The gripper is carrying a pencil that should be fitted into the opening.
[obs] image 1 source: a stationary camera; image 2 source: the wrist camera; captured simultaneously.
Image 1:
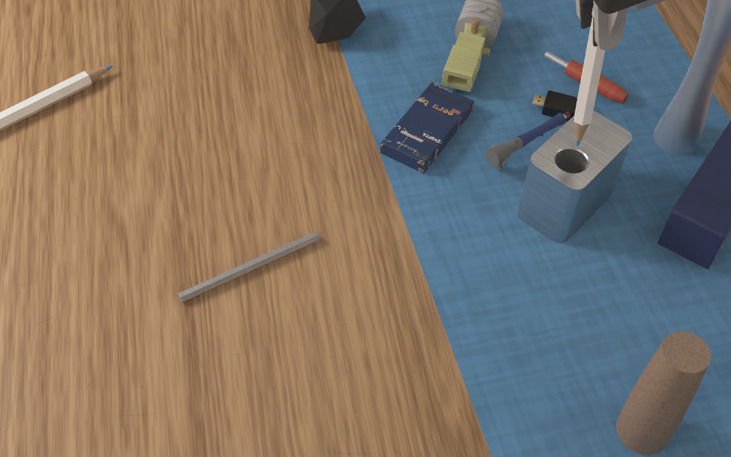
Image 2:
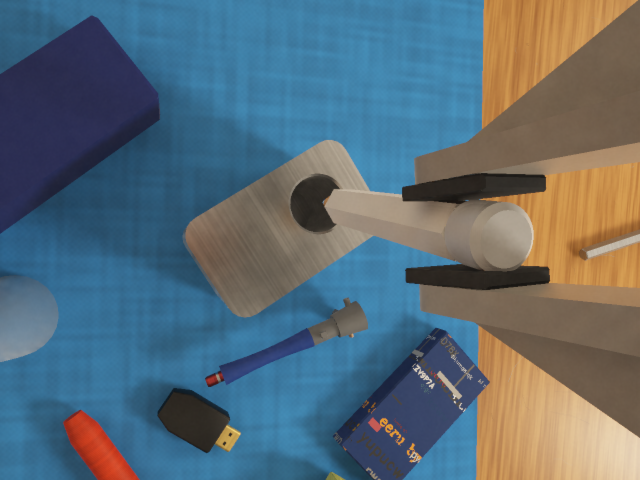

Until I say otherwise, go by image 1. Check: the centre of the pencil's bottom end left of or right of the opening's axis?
right
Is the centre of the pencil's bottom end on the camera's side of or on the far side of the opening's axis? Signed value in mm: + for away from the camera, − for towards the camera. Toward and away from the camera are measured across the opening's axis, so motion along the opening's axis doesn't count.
+1.0
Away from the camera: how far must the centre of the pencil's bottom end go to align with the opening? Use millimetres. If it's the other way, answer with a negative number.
-1.0
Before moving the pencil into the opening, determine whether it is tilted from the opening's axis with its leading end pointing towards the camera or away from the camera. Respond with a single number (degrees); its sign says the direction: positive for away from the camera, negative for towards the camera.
-5.9
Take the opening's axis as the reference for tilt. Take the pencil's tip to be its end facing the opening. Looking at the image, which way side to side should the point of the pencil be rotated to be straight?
Left
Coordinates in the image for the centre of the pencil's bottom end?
(577, 145)
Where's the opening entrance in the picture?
(571, 160)
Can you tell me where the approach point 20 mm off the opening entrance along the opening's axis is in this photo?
(579, 134)
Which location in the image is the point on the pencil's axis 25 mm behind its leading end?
(584, 107)
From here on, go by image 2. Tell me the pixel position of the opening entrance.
(318, 203)
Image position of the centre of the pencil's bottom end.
(324, 202)
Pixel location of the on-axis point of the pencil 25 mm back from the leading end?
(352, 208)
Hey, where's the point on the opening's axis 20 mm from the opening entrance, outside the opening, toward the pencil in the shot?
(337, 198)
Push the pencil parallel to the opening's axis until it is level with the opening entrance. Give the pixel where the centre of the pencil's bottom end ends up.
(314, 205)
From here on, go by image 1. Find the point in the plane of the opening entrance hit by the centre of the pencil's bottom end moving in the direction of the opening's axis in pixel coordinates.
(573, 159)
